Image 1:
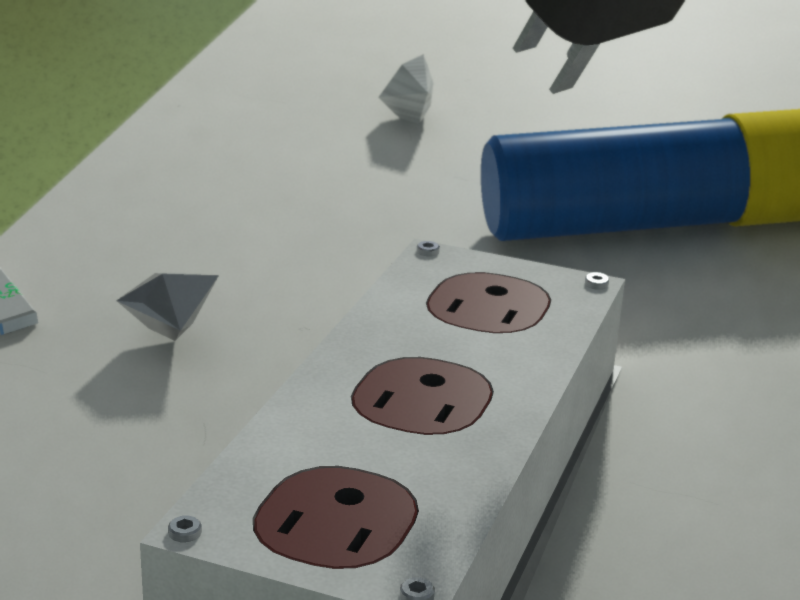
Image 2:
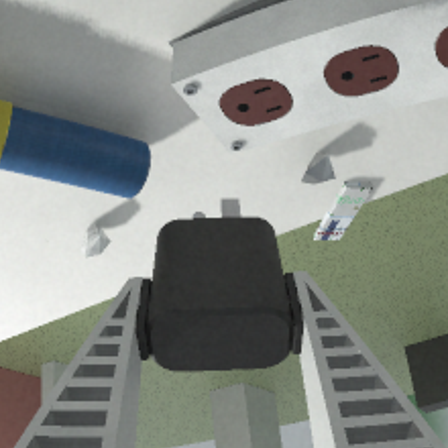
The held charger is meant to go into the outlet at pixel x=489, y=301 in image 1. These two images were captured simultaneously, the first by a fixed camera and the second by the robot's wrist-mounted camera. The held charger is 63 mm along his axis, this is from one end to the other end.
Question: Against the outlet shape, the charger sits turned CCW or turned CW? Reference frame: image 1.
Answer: CW

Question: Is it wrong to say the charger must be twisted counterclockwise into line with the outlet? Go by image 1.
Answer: No

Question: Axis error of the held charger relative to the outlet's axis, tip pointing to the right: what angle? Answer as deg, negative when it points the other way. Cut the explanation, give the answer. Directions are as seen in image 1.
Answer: -21

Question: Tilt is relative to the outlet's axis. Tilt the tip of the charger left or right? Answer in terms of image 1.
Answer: Right

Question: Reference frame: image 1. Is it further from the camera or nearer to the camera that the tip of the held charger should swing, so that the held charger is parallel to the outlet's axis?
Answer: Nearer

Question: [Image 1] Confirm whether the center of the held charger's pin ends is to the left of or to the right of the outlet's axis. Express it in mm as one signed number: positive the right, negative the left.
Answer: 10.7

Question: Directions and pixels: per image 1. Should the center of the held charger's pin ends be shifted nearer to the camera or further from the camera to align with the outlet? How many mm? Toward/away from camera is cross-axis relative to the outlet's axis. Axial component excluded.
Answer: Nearer, 13.2 mm

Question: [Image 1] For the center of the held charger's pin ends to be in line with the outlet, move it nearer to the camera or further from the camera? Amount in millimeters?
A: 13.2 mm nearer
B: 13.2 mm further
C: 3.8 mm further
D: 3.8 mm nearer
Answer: A
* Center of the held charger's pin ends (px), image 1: (557, 64)
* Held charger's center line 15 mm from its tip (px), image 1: (588, 12)
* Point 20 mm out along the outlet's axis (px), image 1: (495, 220)
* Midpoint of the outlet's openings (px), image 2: (256, 103)
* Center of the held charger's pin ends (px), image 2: (215, 216)
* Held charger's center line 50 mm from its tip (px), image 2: (219, 310)
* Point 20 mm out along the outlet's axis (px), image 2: (259, 142)
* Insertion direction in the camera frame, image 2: [-0.02, -0.93, 0.38]
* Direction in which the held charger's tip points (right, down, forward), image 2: [-0.03, -0.62, 0.78]
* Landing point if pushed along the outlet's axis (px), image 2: (214, 104)
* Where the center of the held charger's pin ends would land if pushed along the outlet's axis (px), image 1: (537, 279)
